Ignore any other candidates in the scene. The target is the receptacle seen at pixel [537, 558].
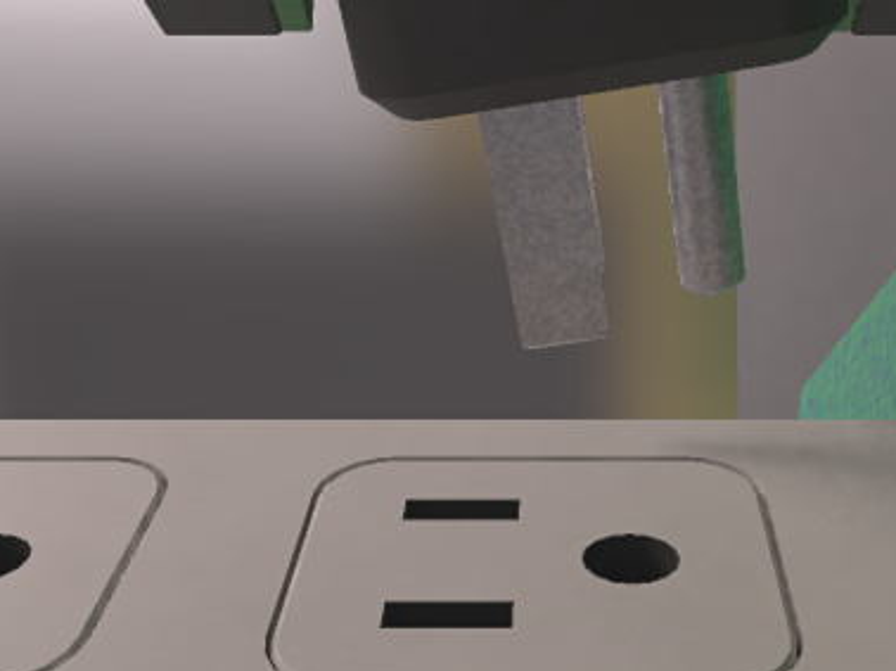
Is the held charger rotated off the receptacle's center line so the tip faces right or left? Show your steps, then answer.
Tip at (634, 296)
10 mm back along its center line: (616, 163)
If it were straight, that would be at (638, 160)
The difference has a component of 21.8 px left
At about 14.2 px/mm, that's 21.8 / 14.2 = 1.5 mm
Its tail end leans asin(1.5 / 10) = 9° that way, so its tip points right
Final answer: right

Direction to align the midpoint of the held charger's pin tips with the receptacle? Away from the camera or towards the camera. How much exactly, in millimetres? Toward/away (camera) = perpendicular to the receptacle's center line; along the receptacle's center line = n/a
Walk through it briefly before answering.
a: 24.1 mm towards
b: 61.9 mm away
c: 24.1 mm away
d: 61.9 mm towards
Tip at (634, 296), receptacle at (537, 558)
Gap along the axis ≈ 8.4 mm
Pushed straight in, it lands at (632, 399)
Its miss has a component of 157.8 px away from the camera
Scale that way ≈ 6.56 px/mm
Offset = 157.8 / 6.56 = 24.1 mm
Final answer: a

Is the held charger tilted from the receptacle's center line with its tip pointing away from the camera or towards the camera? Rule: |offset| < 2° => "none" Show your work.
If it were straight, the held charger would be seen about 70° from end-on
It's seen about 67° from end-on
Its tail end leans 70 - 67 = 3° towards the camera, so its tip points away from the camera
Final answer: away

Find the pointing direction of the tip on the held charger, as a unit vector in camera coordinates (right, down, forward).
[0.15, 0.82, 0.55]

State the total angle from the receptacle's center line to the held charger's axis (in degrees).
9°
